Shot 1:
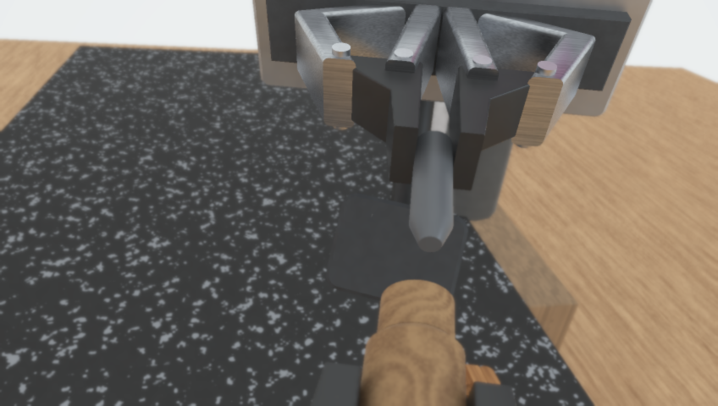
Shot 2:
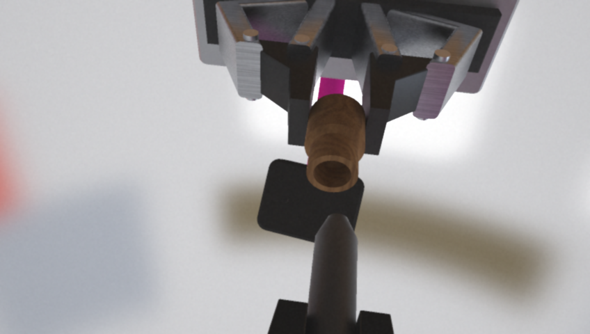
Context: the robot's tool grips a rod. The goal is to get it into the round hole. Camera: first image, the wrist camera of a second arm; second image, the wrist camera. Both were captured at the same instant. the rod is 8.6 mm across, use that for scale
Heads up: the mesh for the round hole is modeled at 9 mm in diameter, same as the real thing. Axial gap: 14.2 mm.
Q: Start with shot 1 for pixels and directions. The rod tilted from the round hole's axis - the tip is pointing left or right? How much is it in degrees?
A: 0°
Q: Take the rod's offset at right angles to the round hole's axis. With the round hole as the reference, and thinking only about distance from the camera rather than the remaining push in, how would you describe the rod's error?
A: Further from the camera than the target
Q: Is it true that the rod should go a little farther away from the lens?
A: No
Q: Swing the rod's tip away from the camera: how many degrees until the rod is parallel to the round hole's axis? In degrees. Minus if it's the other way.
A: 0
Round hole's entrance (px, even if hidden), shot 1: (417, 302)
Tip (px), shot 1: (430, 244)
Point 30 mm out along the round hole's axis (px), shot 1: (423, 184)
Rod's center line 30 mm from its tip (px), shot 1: (433, 147)
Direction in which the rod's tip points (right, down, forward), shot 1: [-0.12, 0.69, -0.72]
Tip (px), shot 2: (337, 220)
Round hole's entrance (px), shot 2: (332, 174)
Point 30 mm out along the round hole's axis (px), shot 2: (322, 288)
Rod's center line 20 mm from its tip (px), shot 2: (331, 308)
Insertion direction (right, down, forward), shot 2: [0.12, -0.69, 0.71]
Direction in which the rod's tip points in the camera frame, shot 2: [0.12, -0.69, 0.71]
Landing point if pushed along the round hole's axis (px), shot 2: (340, 172)
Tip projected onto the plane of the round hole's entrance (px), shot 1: (428, 307)
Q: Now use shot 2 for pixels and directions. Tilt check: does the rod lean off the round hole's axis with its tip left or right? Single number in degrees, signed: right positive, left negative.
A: 0
